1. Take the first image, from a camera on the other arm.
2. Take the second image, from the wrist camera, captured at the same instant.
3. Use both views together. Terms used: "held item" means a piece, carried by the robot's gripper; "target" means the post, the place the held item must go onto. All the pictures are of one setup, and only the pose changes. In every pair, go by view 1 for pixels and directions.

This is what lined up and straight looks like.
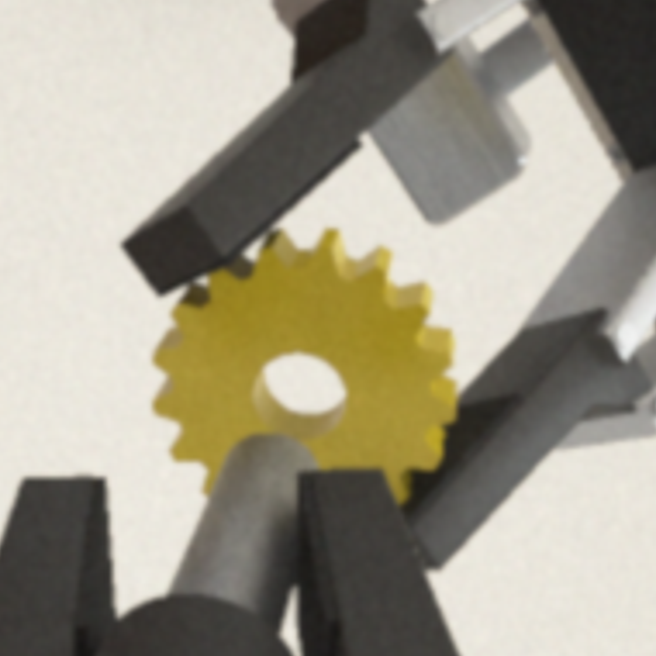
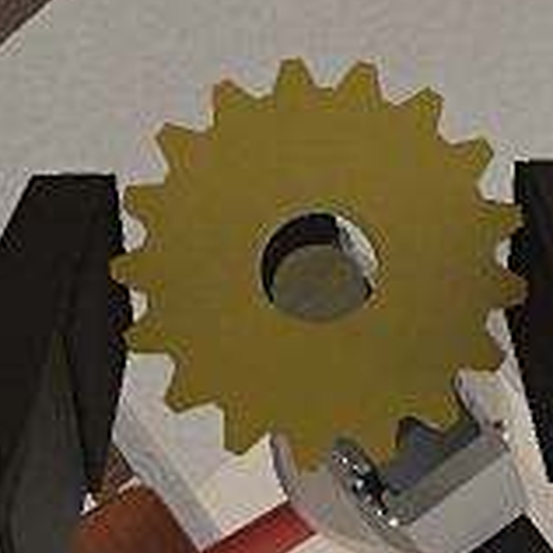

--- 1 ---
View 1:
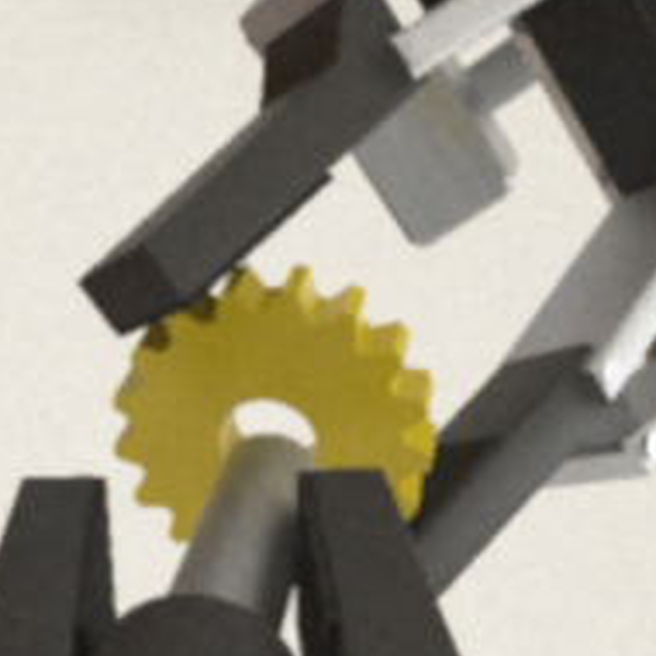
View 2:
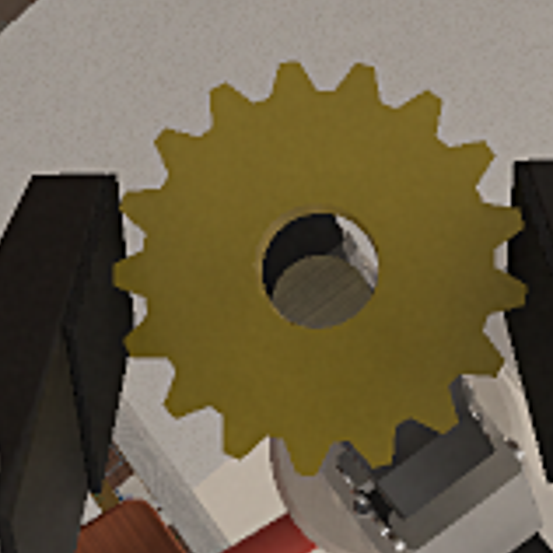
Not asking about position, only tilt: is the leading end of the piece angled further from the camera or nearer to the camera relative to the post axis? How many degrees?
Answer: Further, 3°
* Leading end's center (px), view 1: (267, 445)
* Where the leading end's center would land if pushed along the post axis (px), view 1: (251, 488)

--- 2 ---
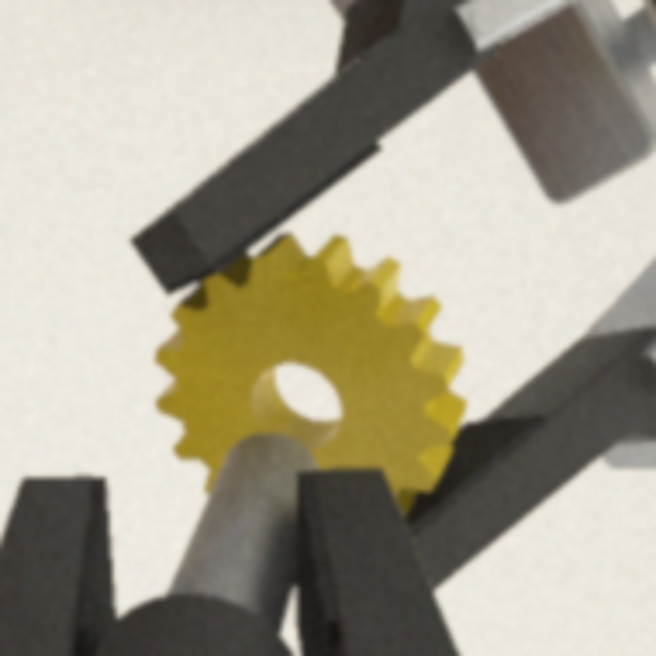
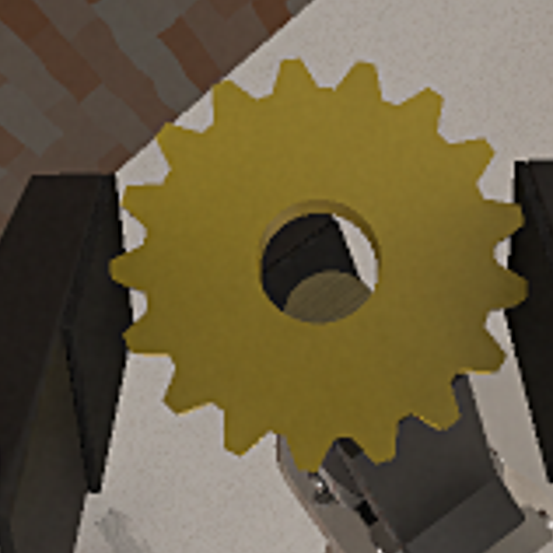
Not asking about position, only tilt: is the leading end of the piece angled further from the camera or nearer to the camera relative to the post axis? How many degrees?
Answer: Further, 6°
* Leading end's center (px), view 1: (295, 408)
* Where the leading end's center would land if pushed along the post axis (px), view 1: (271, 477)

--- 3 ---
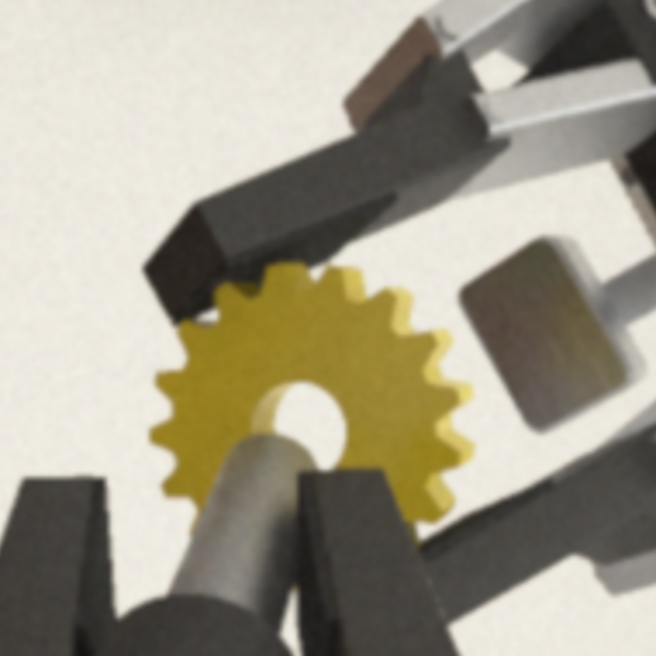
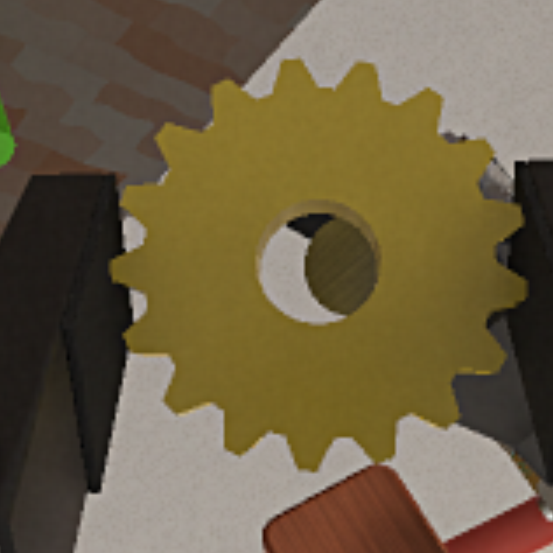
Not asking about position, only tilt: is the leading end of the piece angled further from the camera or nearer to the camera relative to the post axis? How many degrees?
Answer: Nearer, 14°
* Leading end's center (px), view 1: (297, 432)
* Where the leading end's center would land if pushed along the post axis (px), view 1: (283, 474)

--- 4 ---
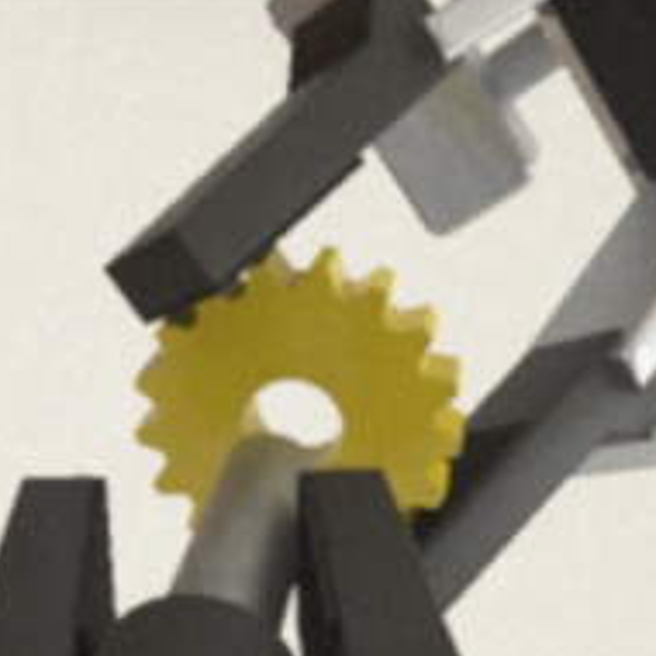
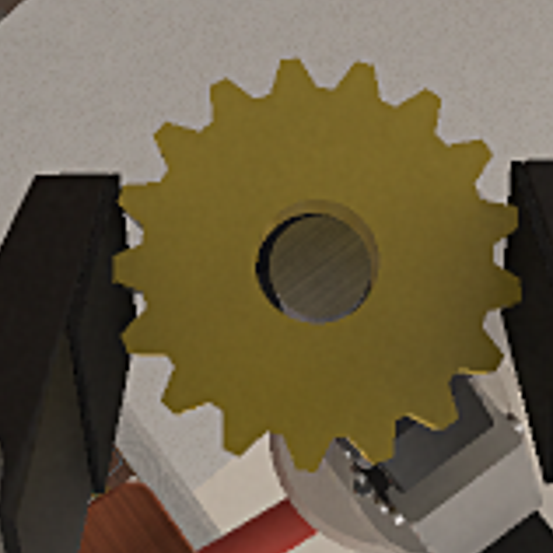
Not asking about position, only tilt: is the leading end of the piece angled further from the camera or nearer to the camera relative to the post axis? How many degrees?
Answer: Nearer, 2°
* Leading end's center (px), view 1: (292, 428)
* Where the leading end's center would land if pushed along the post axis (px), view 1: (279, 467)
